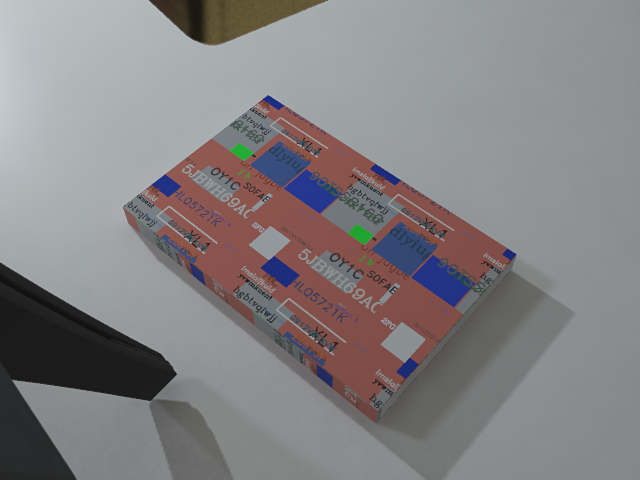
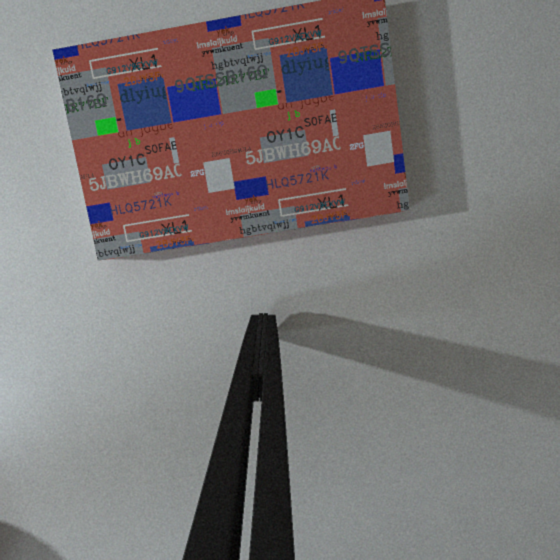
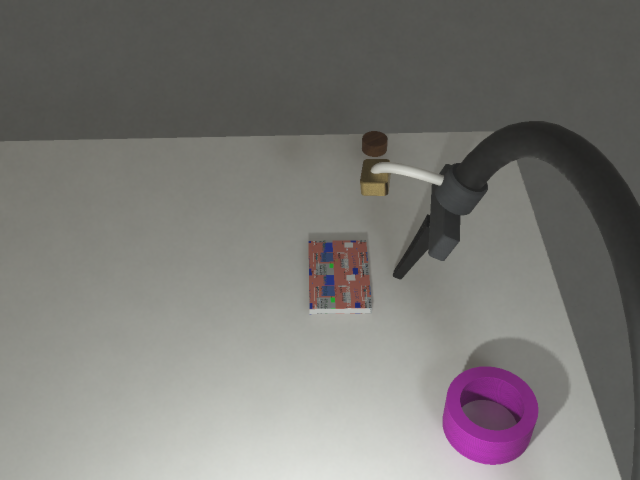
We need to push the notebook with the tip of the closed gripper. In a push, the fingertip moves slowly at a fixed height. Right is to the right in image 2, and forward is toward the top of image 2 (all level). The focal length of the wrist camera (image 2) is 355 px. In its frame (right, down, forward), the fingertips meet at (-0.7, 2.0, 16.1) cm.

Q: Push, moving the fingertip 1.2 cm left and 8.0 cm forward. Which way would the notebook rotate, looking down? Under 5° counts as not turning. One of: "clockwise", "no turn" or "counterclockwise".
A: no turn

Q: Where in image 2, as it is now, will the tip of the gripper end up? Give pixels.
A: (234, 142)
